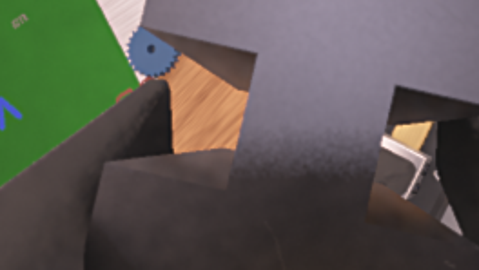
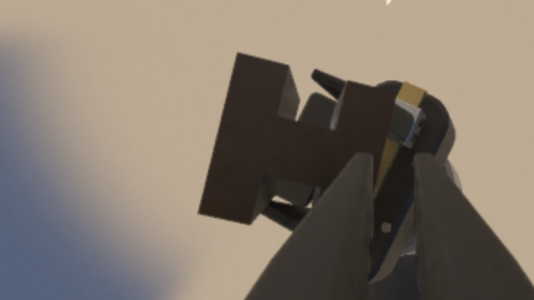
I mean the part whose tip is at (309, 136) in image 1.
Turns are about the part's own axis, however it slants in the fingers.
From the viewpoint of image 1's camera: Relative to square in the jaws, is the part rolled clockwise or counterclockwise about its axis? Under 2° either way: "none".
Clockwise
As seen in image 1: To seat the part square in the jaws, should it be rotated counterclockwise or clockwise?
Counterclockwise
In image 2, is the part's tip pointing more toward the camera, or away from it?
Toward
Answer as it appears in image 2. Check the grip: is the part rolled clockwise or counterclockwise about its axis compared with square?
Counterclockwise
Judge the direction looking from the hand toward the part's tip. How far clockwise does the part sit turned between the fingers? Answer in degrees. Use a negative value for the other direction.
13
